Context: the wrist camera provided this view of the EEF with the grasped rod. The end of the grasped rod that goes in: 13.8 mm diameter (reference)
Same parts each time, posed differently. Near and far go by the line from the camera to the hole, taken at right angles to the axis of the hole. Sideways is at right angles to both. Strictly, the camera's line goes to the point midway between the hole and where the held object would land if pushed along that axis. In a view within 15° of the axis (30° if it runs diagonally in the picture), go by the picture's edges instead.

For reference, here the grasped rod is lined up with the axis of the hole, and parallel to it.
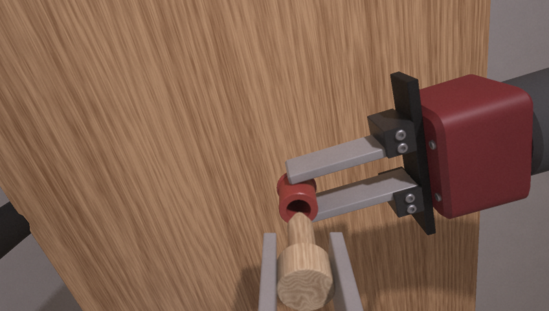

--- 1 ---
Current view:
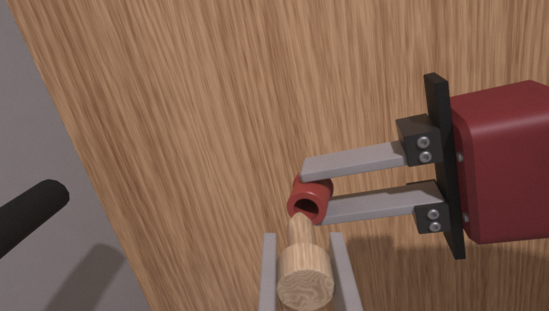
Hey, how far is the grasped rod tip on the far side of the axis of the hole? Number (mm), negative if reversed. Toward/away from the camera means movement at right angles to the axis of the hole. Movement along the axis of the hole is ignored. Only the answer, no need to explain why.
4
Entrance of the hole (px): x=306, y=209
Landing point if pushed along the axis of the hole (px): x=300, y=213

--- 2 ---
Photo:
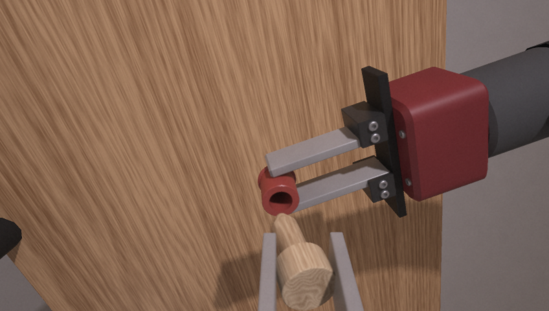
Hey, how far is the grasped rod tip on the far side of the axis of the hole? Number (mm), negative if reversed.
-1
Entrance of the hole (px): x=280, y=201
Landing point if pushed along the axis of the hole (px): x=278, y=201

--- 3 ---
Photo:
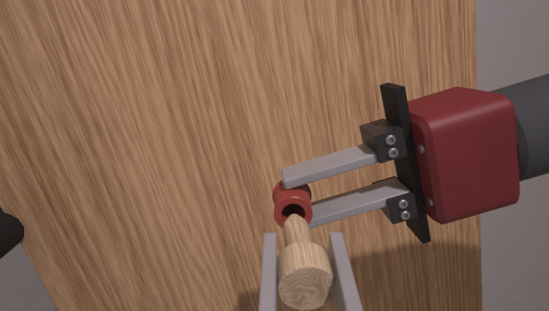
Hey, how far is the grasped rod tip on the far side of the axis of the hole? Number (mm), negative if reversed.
-2
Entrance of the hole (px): x=293, y=214
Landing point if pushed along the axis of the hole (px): x=293, y=211

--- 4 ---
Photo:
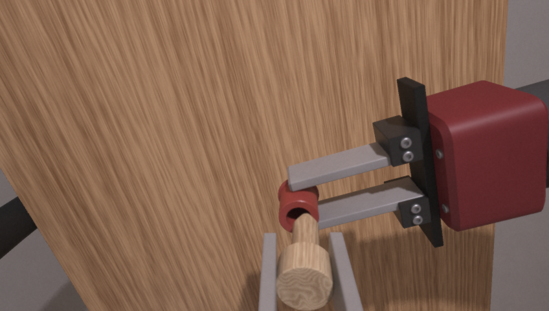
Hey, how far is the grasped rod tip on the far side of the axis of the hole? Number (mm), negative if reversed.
0
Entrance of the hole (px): x=298, y=218
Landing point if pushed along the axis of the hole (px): x=306, y=217

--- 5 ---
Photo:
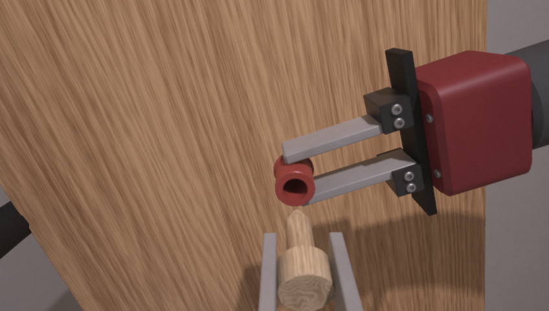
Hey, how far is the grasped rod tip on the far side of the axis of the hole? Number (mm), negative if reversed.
10
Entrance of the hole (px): x=295, y=189
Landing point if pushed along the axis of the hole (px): x=295, y=205

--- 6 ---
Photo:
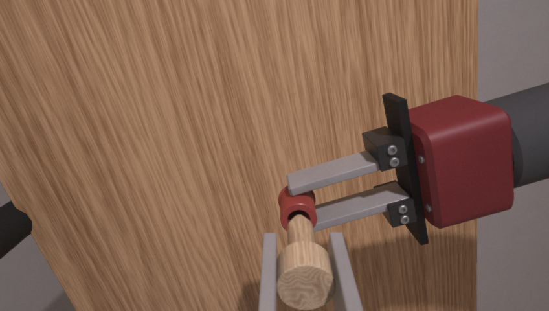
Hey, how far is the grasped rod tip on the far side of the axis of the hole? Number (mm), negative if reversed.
-11
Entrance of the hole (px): x=298, y=219
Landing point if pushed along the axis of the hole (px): x=297, y=204

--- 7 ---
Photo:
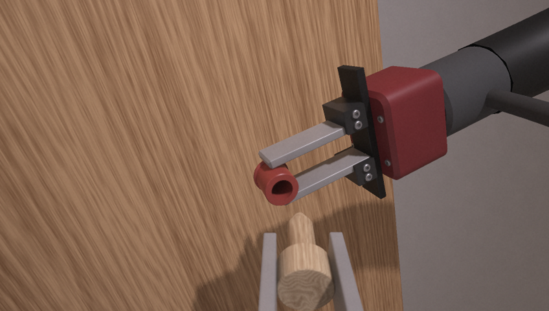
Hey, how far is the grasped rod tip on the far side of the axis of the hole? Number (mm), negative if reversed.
2
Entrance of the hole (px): x=282, y=190
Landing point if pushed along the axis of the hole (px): x=282, y=193
